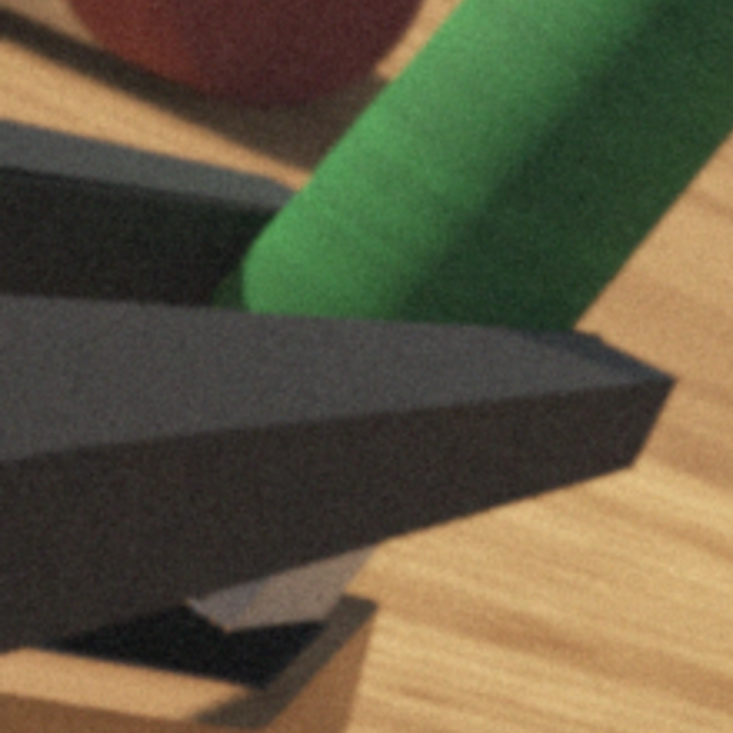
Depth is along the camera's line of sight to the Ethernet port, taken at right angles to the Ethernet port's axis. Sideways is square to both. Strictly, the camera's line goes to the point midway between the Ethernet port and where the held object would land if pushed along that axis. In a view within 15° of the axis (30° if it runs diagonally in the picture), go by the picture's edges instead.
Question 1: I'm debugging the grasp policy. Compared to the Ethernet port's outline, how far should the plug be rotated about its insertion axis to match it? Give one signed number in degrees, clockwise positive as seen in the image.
-23°
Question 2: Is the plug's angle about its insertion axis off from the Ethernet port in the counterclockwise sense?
No.
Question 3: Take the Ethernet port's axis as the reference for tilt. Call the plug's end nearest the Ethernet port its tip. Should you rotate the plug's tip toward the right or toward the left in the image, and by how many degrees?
Toward the right, 20°
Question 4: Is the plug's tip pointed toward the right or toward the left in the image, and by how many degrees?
Toward the left, 20°
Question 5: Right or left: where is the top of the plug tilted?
right
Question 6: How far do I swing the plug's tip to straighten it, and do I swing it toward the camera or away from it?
7°, away from the camera
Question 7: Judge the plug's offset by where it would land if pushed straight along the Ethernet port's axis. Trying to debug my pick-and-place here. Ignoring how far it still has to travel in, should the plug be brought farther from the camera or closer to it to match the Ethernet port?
Closer
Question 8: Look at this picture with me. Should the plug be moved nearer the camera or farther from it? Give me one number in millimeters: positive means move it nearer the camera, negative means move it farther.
+1.8 mm
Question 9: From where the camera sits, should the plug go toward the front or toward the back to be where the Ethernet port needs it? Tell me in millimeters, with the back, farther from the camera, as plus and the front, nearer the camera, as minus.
-1.8 mm
